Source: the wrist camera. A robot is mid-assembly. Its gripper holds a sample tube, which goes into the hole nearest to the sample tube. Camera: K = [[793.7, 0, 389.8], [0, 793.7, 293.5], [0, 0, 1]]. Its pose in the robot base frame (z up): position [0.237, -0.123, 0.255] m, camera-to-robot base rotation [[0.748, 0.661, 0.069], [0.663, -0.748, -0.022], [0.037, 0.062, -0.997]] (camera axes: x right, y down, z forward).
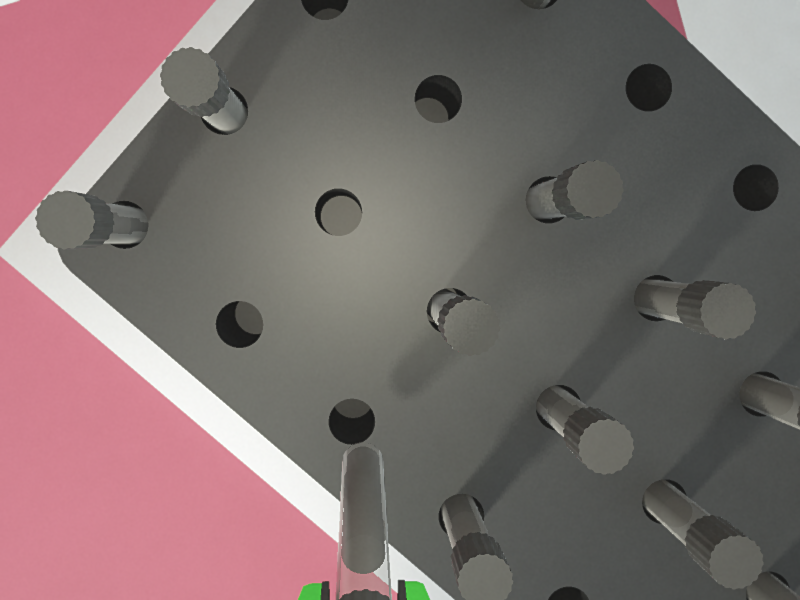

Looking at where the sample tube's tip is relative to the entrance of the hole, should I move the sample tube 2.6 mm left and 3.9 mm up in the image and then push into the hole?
Not yet. Swing the sample tube's rear end 10° up in the image, pivoting on its tip. Then make that move, and push it straight in.
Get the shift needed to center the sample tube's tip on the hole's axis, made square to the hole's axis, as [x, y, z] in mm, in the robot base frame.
[-4.6, 1.2, 0.0]
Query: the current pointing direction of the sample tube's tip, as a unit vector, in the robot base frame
[-0.12, 0.13, -0.98]
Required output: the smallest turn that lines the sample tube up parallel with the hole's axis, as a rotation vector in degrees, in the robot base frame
[-8, -7, 0]
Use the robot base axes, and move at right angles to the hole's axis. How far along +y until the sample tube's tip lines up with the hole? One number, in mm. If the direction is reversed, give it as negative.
+1.2
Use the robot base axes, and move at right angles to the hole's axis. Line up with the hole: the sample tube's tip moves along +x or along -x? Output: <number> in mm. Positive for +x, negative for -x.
-4.6
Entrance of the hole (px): [351, 421]
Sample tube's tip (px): [362, 459]
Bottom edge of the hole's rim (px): [351, 444]
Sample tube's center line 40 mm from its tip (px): [363, 562]
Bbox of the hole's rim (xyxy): [328, 398, 375, 444]
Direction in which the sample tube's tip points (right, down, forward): [-0.04, -0.24, 0.97]
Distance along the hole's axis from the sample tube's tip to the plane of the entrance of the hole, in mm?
Hard to tell from nearly end-on: about 7 to 28 mm. A look from the side would settle it.
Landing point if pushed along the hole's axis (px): [362, 437]
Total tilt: 10°
